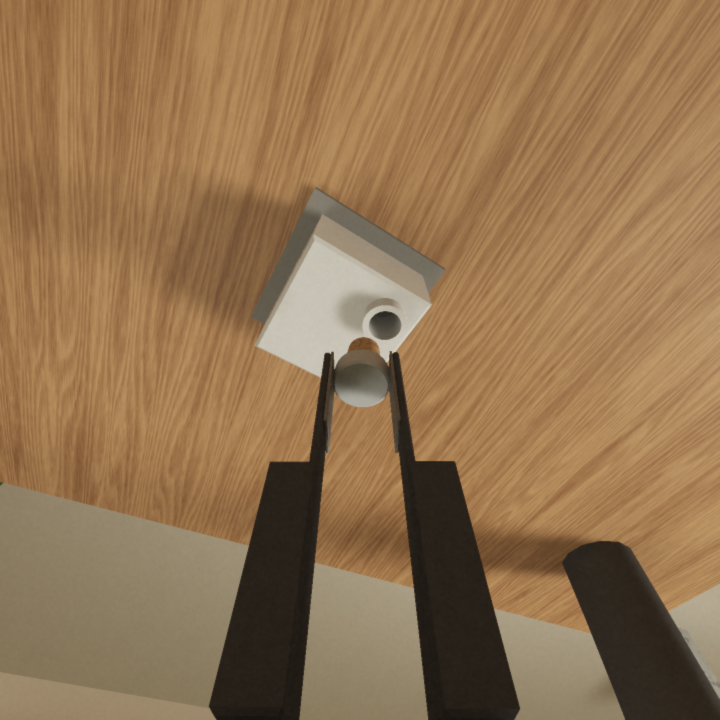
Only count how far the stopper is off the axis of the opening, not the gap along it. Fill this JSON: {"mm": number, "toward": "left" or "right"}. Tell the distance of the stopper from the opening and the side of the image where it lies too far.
{"mm": 11.4, "toward": "left"}
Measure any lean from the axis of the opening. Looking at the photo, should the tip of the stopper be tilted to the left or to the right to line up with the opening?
To the left.
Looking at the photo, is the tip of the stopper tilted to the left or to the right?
To the right.
